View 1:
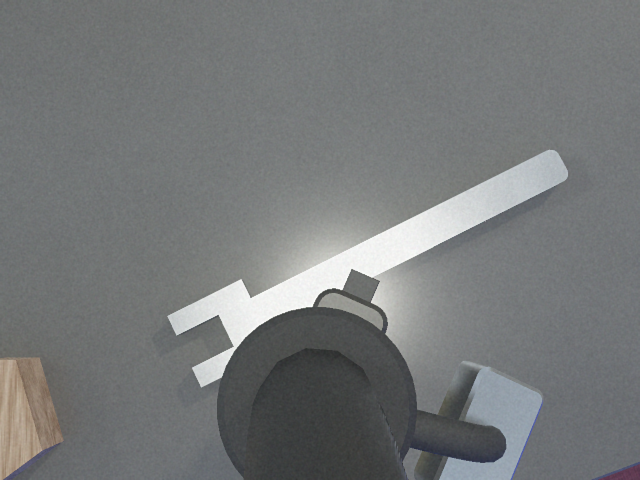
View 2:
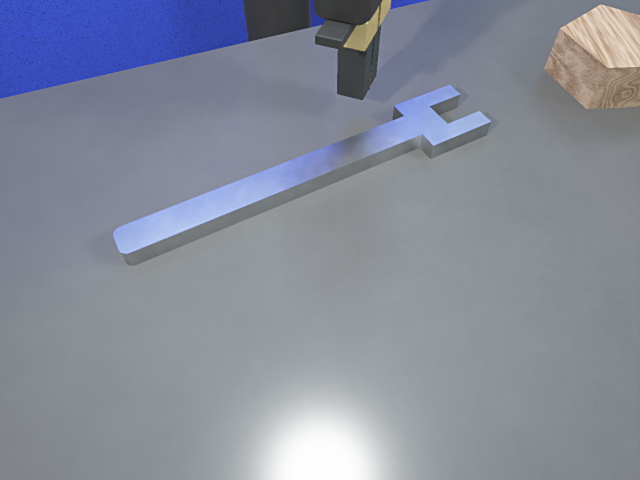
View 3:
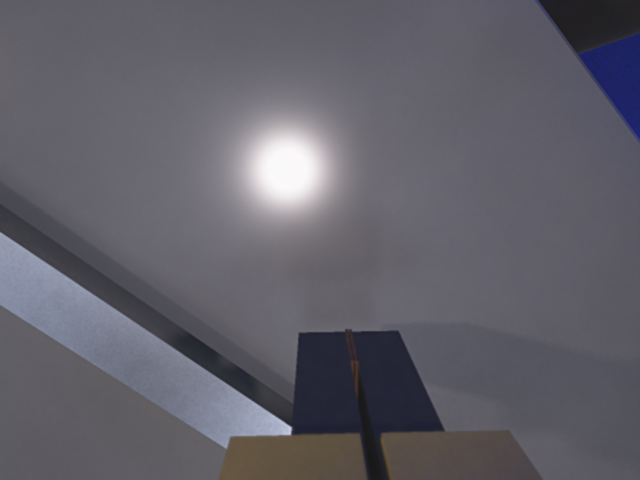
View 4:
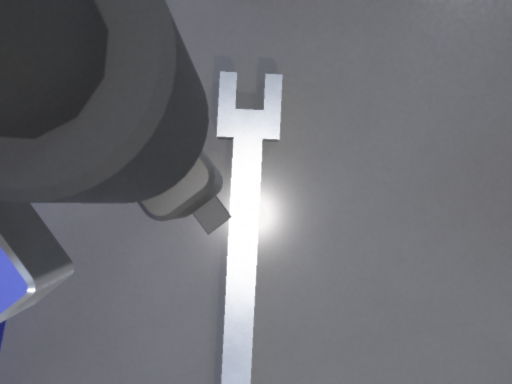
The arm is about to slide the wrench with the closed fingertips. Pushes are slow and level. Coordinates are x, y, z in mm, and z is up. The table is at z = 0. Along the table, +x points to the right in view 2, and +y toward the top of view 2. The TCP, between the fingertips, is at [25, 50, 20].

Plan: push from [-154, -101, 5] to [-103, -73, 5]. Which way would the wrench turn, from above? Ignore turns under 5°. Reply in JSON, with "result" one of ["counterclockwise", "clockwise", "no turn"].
{"result": "no turn"}
